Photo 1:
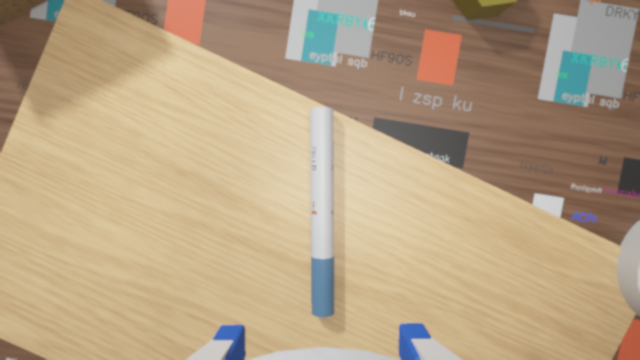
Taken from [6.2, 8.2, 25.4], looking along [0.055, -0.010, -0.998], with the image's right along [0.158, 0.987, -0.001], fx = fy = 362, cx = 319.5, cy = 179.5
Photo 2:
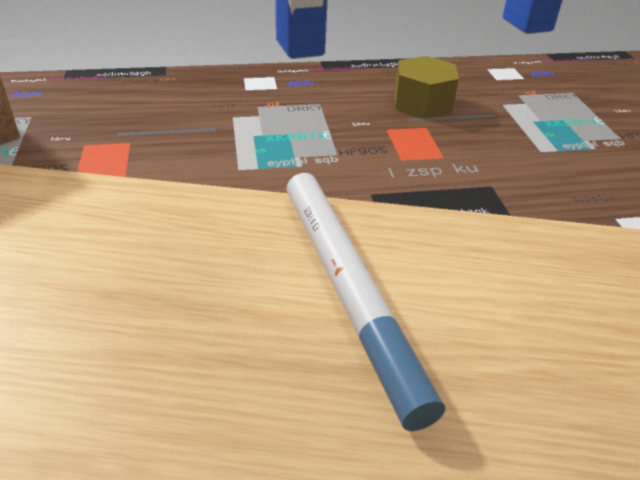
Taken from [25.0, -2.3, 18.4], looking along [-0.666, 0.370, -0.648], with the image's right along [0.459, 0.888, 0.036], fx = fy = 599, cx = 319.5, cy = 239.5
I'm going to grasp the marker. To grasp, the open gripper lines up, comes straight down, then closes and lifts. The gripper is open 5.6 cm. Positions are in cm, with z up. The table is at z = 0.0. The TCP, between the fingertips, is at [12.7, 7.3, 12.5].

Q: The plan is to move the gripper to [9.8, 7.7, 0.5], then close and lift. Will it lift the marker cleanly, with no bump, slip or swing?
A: Yes.
